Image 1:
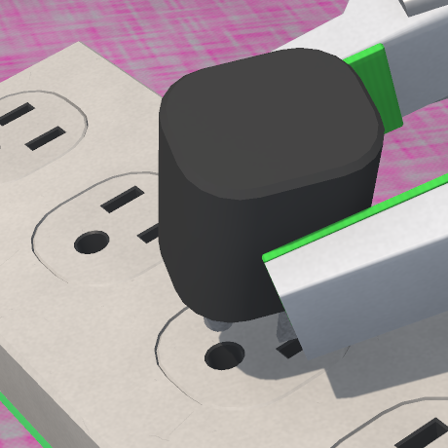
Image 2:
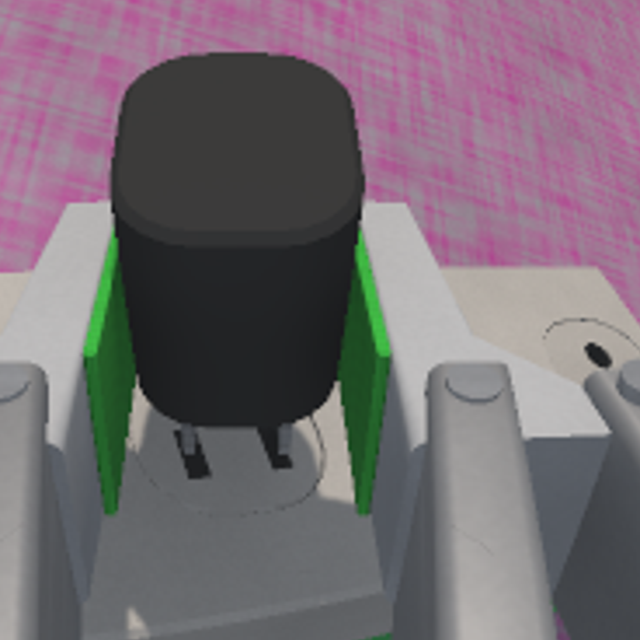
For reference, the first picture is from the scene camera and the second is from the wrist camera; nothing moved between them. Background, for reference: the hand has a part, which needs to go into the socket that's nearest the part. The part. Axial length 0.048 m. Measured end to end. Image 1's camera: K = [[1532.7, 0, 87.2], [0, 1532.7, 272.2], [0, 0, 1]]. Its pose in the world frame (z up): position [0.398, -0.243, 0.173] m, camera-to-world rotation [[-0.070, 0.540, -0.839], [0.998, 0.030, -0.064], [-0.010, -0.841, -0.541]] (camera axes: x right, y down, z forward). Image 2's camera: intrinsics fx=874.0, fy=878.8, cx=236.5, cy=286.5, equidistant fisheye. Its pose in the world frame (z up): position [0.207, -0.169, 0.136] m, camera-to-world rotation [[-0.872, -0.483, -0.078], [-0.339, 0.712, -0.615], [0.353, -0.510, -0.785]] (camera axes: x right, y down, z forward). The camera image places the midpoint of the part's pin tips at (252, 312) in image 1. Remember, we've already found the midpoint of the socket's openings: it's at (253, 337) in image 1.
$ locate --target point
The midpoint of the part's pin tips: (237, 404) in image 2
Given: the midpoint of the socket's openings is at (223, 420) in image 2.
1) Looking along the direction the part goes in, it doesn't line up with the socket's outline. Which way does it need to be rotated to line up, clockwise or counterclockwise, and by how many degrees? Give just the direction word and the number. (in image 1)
counterclockwise 17.6
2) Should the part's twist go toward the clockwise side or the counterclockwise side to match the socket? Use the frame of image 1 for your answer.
counterclockwise
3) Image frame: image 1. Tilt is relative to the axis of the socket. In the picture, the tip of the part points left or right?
left
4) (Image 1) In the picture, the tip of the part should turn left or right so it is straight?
right
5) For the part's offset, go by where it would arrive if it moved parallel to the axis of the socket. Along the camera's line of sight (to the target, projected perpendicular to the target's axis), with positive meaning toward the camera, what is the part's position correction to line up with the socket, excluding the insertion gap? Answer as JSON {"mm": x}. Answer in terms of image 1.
{"mm": 0.7}
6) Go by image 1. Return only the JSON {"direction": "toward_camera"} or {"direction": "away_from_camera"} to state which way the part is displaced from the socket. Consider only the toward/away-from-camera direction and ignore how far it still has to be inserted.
{"direction": "away_from_camera"}
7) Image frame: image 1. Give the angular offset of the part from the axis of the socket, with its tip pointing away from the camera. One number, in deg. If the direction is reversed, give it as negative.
15.3
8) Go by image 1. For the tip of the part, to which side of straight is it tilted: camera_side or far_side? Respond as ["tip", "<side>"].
["tip", "far_side"]
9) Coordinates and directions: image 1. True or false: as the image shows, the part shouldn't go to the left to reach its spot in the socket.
False
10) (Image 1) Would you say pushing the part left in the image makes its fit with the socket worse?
No
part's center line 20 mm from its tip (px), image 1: (259, 239)
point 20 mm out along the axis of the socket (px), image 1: (234, 245)
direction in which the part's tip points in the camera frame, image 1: [0.03, 0.58, 0.82]
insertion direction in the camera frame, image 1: [0.22, 0.75, 0.63]
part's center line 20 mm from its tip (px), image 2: (237, 314)
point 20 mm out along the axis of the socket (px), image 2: (266, 326)
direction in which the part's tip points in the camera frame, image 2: [0.00, 0.65, 0.76]
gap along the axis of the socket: 5.0 mm
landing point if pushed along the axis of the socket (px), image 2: (227, 425)
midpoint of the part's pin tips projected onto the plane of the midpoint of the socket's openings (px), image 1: (257, 334)
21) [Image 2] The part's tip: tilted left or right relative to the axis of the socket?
right
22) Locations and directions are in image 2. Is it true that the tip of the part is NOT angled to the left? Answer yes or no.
yes
